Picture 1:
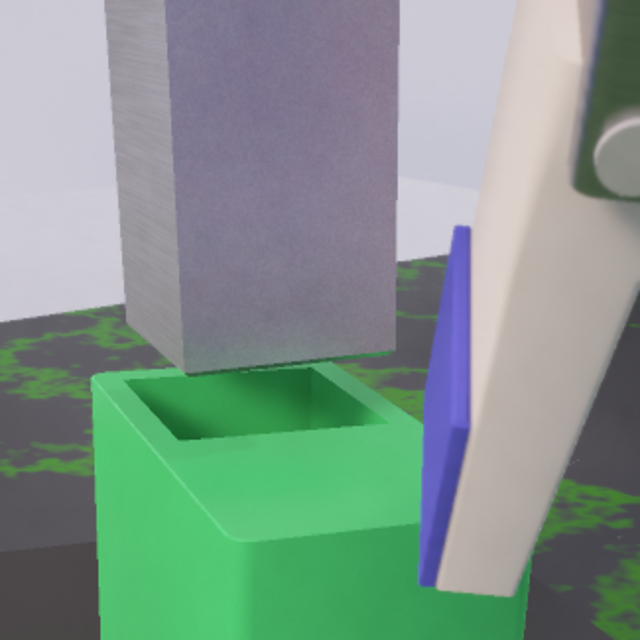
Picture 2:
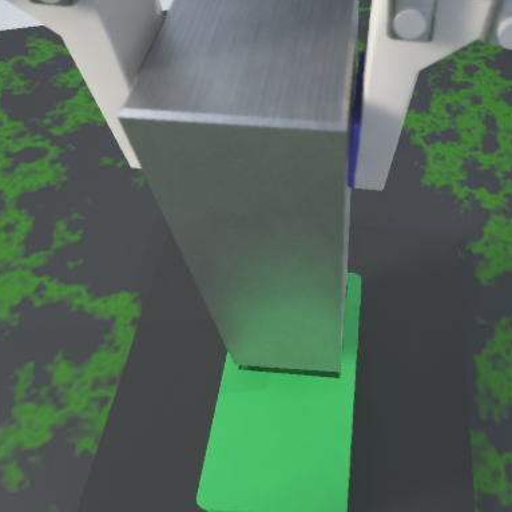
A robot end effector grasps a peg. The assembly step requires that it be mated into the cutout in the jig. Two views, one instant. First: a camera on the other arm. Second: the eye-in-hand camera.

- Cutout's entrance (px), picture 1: (251, 400)
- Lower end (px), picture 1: (256, 341)
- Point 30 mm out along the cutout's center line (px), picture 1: (253, 234)
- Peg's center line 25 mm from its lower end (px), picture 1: (251, 197)
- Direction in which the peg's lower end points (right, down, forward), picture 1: [0.00, 0.91, 0.42]
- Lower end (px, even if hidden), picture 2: (294, 319)
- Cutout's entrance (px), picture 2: (296, 324)
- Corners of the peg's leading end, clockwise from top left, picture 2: (255, 274), (344, 280), (337, 369), (238, 363)
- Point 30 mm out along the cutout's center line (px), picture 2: (294, 292)
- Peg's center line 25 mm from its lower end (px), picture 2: (289, 289)
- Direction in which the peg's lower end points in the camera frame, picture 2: [-0.03, 0.60, 0.80]
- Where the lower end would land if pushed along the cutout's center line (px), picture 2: (294, 330)
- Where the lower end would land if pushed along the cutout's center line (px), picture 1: (255, 404)
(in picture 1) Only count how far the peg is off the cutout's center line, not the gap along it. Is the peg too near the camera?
Yes
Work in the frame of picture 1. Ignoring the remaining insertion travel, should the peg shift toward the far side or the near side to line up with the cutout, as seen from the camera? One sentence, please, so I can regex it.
It should shift toward the far side.
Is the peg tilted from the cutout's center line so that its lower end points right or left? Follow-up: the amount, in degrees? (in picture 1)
3° right
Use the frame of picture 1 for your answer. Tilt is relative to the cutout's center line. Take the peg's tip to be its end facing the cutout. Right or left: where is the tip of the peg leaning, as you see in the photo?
right
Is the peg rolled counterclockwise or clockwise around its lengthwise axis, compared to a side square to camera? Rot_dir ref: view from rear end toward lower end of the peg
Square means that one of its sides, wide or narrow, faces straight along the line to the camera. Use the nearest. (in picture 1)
Counterclockwise
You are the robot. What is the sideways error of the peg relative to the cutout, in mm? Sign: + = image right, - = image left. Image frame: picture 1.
+0.7 mm
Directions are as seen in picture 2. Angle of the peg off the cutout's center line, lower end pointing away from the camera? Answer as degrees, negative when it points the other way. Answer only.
-1
